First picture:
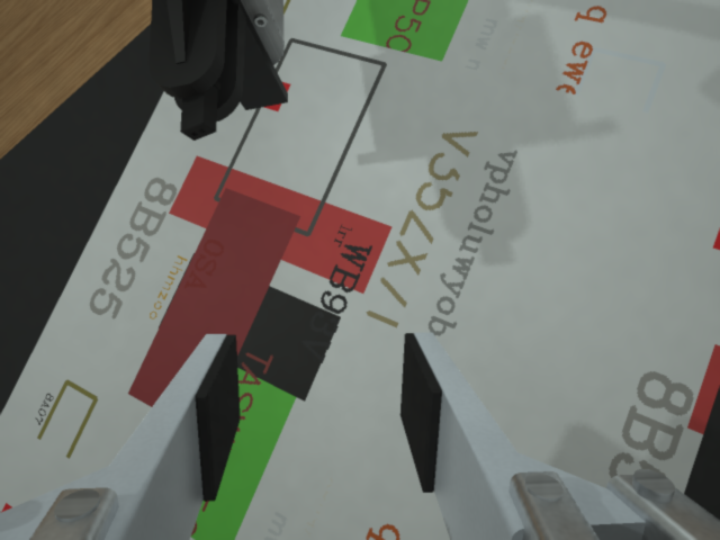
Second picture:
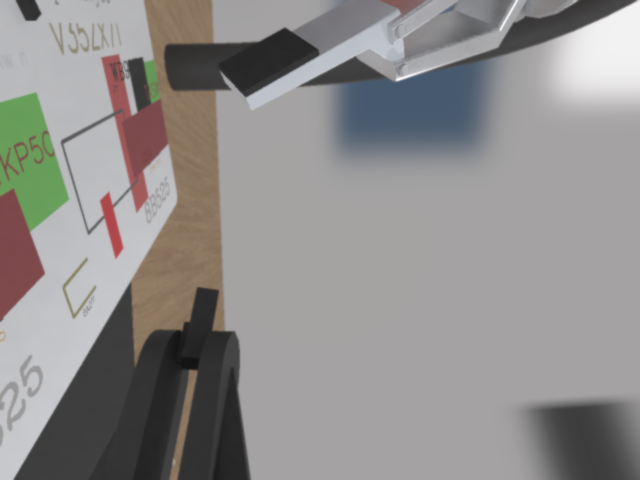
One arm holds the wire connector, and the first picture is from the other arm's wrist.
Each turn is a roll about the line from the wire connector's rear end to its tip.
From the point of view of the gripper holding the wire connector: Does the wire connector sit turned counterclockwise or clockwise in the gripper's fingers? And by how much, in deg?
clockwise, 15°
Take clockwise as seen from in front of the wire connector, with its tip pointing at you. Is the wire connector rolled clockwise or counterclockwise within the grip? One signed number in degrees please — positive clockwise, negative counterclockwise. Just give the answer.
-15
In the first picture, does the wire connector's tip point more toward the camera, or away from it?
toward
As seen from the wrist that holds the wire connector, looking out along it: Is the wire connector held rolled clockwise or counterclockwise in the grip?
clockwise
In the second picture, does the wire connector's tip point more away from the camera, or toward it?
away
